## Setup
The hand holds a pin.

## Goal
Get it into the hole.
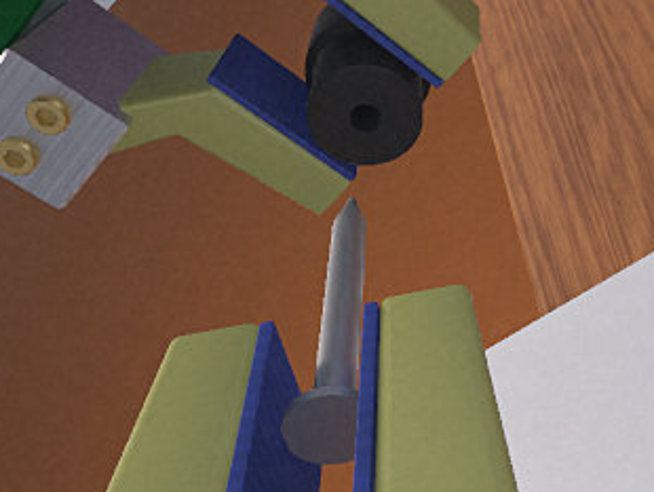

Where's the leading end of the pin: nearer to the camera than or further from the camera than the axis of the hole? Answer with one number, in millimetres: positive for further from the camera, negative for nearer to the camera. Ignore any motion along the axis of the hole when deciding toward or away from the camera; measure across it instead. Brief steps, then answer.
Tip at [352, 198], hole at [365, 118]
Gap along the axis ≈ 23.9 mm
Pushed straight in, it lands at [361, 102]
Its miss has a component of 15.4 px nearer to the camera
Scale that way ≈ 6.49 px/mm
Offset = 15.4 / 6.49 = 2.4 mm
Answer: -2.4
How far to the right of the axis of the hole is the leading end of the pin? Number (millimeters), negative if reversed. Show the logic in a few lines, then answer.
Tip at [352, 198], hole at [365, 118]
Gap along the axis ≈ 23.9 mm
Pushed straight in, it lands at [361, 102]
Its miss has a component of 5.3 px to the left
Scale that way ≈ 7.51 px/mm
Offset = 5.3 / 7.51 = 0.7 mm
Answer: -0.7
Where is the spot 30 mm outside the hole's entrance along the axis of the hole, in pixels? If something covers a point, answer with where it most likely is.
[354, 248]
